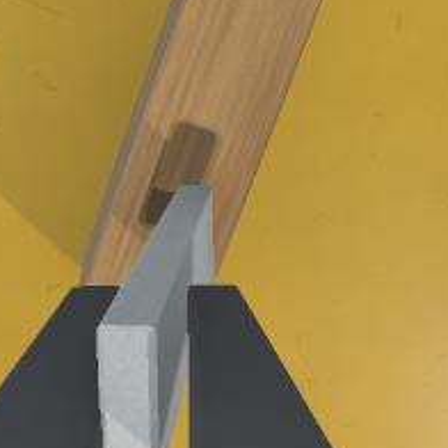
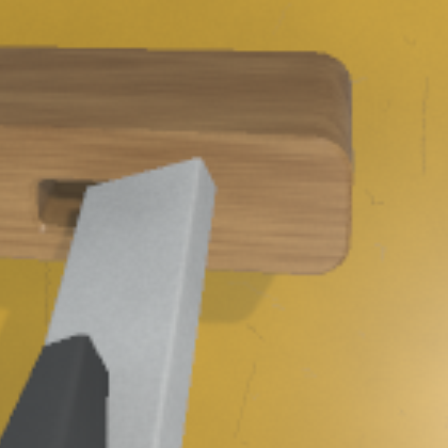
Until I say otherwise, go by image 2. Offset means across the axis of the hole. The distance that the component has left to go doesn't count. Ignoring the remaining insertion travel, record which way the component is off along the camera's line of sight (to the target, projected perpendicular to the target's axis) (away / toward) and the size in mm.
Toward, 8.2 mm

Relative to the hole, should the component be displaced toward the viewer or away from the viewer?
Away from the viewer

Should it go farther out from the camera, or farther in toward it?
Farther out from the camera, 8.2 mm.

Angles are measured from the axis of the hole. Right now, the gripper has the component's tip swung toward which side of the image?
Left

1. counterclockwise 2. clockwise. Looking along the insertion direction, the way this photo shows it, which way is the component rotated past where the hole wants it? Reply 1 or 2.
1

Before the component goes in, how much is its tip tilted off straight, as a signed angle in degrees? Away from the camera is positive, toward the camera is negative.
-10°

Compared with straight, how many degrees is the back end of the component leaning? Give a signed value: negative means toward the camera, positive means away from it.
+10°

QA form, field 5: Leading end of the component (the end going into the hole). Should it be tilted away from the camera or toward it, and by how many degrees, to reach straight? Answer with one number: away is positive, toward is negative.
10°

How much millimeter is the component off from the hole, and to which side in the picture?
5.9 mm to the right

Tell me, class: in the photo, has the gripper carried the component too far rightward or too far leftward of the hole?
It has carried it too far rightward.

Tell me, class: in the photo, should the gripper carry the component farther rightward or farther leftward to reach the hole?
It should carry it farther leftward.
